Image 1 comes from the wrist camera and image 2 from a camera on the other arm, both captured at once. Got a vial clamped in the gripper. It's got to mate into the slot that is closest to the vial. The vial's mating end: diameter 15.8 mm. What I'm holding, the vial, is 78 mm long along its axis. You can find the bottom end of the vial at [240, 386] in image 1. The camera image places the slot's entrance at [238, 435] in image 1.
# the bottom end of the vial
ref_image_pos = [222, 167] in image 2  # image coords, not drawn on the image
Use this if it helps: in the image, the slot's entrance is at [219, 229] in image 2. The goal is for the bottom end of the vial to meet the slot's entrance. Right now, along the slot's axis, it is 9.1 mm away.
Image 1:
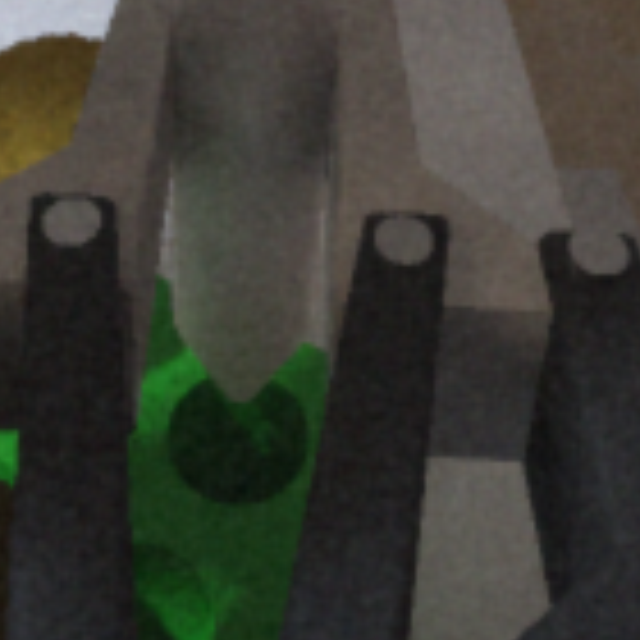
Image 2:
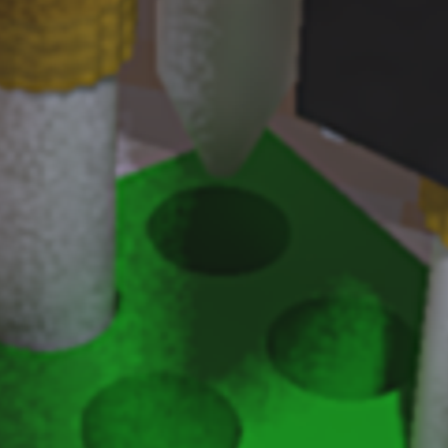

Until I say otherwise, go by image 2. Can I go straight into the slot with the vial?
Yes. It's lined up and straight, so slide it straight in.
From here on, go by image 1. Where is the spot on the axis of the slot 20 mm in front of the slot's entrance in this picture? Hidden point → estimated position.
[241, 324]
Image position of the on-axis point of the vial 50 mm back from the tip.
[254, 63]
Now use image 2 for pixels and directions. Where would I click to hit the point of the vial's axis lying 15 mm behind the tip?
[227, 58]
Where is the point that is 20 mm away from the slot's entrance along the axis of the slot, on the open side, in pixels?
[225, 89]
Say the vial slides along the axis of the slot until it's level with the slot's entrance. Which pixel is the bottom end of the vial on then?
[219, 229]
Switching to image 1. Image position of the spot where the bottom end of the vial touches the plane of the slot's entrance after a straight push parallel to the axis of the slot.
[238, 435]
